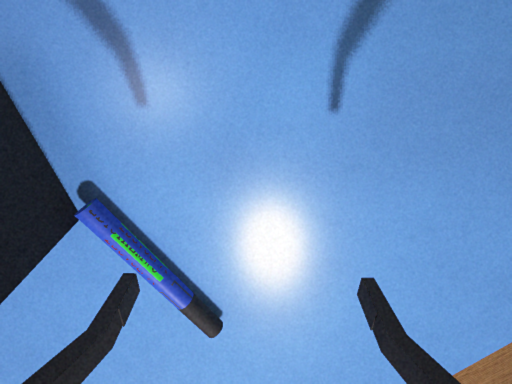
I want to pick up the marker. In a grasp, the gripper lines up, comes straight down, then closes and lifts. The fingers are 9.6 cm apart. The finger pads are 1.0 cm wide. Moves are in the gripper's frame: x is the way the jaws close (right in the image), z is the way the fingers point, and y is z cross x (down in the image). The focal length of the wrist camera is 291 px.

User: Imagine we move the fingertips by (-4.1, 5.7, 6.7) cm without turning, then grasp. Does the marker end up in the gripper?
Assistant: Yes

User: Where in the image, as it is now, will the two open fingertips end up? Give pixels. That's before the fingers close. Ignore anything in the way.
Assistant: (126, 268) and (258, 270)

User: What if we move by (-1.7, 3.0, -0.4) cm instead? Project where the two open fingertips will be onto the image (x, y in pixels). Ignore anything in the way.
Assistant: (109, 334) and (313, 337)
